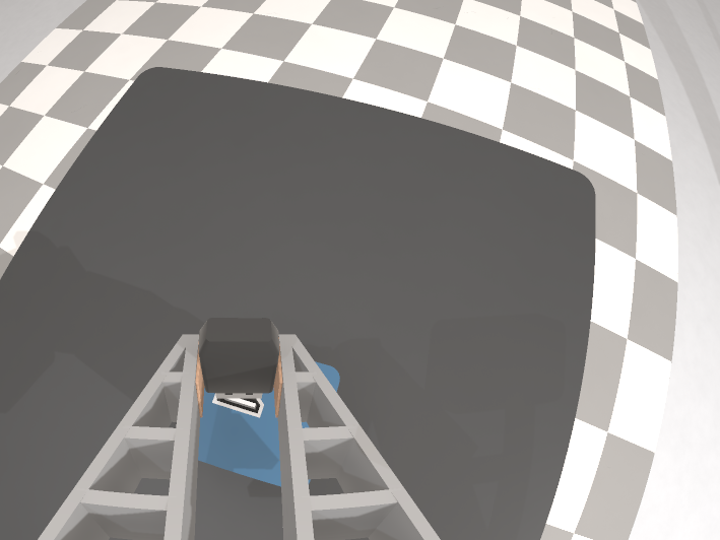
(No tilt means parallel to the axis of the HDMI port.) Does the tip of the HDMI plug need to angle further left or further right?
Further right
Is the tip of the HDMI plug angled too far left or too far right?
Too far left
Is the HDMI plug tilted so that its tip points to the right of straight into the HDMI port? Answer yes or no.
no
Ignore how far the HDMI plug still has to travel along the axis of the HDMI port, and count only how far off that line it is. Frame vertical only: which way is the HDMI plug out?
Toward the top
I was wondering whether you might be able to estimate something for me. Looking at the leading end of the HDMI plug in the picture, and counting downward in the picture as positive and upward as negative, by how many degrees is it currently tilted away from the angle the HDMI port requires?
+15°
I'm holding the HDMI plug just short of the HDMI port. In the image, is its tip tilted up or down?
Down
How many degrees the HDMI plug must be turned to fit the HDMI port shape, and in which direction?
18° clockwise
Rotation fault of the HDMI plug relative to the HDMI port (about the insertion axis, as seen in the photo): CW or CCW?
CCW
